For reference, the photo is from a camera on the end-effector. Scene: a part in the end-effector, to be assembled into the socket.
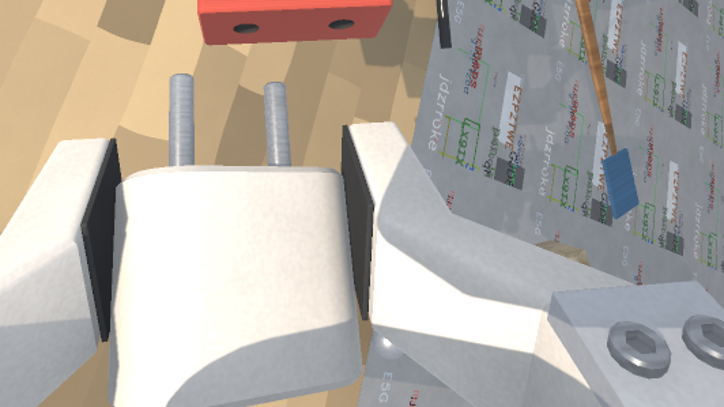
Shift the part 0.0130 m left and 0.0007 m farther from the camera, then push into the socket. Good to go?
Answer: No. That move goes the wrong way. Turn the part 25° counterclockwise, as seen from its rear end. Move the part 0.0130 m right and 0.0007 m farther from the camera. Then slide it straight in.

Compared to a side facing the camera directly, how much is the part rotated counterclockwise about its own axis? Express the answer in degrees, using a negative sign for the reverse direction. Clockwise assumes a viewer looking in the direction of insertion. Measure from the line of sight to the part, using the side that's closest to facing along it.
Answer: -23

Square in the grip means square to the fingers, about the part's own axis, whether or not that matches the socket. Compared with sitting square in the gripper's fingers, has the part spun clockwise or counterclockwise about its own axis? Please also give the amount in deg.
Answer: clockwise, 25°
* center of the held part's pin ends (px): (229, 80)
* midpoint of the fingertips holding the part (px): (233, 183)
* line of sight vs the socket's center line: 68°
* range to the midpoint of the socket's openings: 11.6 cm
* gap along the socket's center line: 0.0105 m
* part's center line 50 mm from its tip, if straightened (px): (239, 385)
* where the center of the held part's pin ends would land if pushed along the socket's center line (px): (228, 28)
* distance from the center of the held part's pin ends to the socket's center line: 0.0130 m
